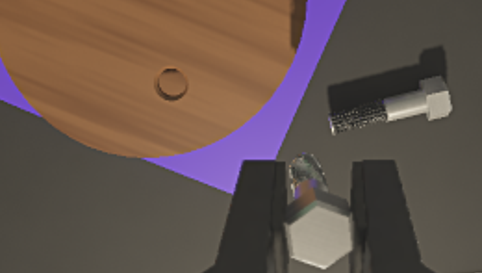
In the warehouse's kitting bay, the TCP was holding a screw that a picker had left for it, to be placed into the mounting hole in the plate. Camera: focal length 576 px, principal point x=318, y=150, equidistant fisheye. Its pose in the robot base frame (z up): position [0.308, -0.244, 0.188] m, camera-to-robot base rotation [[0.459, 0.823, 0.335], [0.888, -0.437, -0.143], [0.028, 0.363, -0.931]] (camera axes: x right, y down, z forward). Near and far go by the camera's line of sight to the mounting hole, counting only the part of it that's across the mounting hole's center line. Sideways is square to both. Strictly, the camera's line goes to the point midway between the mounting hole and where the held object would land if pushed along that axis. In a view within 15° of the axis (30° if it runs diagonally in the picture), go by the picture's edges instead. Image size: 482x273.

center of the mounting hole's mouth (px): x=170, y=83
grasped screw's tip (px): x=305, y=167
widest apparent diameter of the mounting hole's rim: 29 px
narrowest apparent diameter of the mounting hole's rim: 28 px
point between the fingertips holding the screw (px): x=318, y=204
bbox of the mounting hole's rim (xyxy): [156, 69, 185, 97]
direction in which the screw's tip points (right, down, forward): [-0.09, -0.29, 0.95]
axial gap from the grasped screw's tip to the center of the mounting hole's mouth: 25.1 mm
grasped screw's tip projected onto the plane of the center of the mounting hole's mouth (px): x=304, y=133
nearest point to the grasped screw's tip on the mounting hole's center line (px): x=149, y=109

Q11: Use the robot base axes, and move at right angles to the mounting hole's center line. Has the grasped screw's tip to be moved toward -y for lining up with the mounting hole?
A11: yes

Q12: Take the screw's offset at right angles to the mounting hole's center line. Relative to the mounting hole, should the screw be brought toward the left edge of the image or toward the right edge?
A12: It should be brought toward the left edge.

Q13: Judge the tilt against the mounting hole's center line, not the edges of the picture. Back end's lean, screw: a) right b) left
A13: a

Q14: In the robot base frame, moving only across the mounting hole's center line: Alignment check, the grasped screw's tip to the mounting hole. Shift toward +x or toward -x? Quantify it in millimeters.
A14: -x, 31.5 mm

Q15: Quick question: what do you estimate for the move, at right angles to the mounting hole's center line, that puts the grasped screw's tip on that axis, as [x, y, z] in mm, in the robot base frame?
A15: [-31.5, -26.6, 0.0]

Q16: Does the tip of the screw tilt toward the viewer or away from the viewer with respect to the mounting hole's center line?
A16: away

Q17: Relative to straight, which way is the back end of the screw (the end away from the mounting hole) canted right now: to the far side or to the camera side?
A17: Camera side

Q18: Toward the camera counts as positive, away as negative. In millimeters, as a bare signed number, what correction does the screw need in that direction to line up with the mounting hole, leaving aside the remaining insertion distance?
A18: 0.9

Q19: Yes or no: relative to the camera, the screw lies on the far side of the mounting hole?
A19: Yes

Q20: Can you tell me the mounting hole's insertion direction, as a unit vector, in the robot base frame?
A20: [0.00, 0.00, -1.00]

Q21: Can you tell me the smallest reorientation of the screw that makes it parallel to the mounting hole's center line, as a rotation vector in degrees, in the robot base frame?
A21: [5, 2, 0]
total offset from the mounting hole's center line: 41.2 mm
